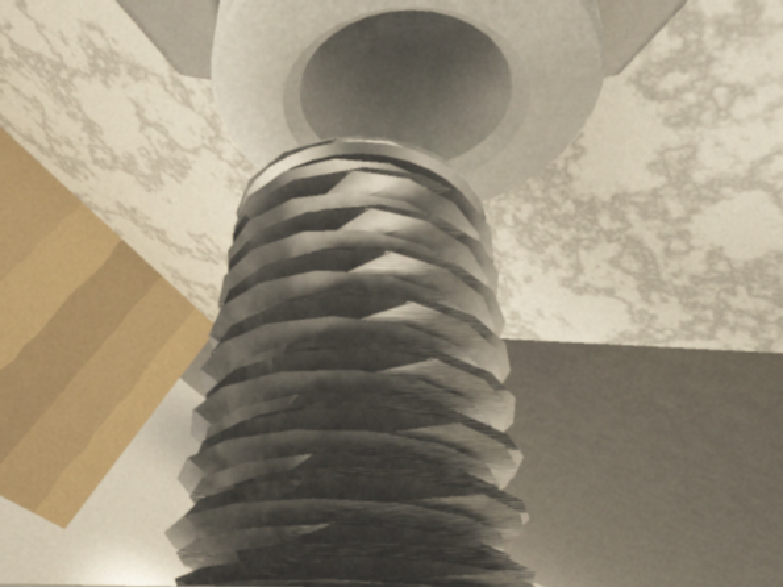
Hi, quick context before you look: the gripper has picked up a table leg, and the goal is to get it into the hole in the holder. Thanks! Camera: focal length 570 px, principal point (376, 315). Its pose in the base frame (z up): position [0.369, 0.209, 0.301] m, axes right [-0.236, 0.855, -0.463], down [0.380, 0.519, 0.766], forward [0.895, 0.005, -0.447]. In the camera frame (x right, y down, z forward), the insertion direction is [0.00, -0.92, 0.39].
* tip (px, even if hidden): (362, 231)
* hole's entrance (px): (405, 114)
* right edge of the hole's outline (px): (511, 112)
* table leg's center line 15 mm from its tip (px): (354, 461)
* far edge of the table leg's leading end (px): (366, 298)
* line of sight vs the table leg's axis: 47.3 deg
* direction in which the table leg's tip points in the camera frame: [0.01, -0.83, 0.56]
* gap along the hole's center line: 13.9 mm
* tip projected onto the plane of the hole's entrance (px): (364, 67)
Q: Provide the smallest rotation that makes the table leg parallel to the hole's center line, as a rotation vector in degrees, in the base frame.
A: [-3, 10, -5]
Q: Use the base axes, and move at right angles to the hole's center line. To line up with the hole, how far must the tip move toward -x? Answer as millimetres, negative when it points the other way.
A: -3.9
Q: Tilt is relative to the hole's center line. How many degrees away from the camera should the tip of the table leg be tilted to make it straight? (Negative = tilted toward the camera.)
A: -11.4°
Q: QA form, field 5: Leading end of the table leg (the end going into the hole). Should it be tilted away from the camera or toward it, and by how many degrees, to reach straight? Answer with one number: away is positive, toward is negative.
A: -11.4°
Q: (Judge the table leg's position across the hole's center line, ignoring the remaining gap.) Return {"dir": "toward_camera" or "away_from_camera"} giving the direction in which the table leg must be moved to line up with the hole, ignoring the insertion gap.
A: {"dir": "away_from_camera"}
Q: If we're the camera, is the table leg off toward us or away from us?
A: toward us
